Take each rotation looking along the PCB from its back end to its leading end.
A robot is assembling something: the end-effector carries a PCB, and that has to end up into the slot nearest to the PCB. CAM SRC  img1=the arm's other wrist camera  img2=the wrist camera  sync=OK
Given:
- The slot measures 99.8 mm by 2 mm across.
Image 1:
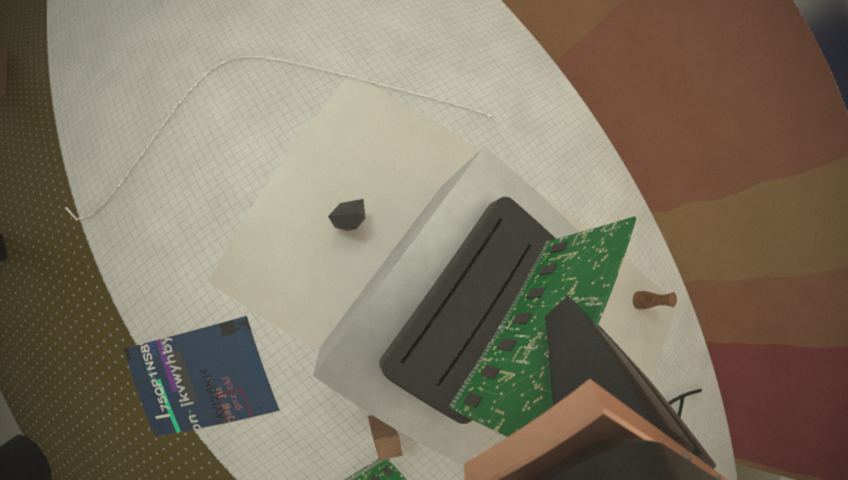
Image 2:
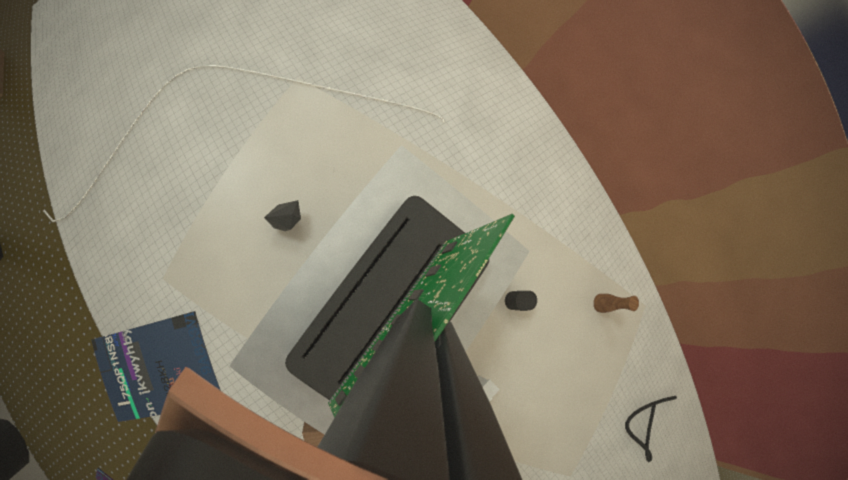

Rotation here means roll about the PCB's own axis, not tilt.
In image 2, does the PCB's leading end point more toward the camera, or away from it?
away
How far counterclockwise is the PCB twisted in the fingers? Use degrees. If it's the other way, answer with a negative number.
-4
